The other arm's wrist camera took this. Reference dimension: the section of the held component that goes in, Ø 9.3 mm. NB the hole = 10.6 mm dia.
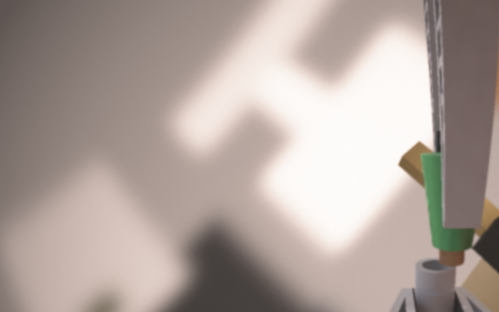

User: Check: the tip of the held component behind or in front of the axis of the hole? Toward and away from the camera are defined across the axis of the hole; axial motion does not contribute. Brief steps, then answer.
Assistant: Tip at (451, 261), hole at (435, 265)
Gap along the axis ≈ 2.9 mm
Pushed straight in, it lands at (451, 269)
Its miss has a component of 3.9 px toward the viewer
Scale that way ≈ 1.02 px/mm
Offset = 3.9 / 1.02 = 3.8 mm
Answer: In front

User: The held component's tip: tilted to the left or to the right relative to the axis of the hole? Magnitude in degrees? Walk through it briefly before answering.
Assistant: Tip at (451, 261)
10 mm back along its center line: (452, 235)
If it were straight, that would be at (452, 235)
The difference has a component of 0.0 px to the right
At about 2.85 px/mm, that's 0.0 / 2.85 = 0.0 mm
Its rear end leans asin(0.0 / 10) = 0° that way
Answer: 0°
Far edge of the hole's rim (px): (436, 260)
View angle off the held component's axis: 69°
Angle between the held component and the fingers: 0°
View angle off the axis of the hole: 68°
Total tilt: 0°
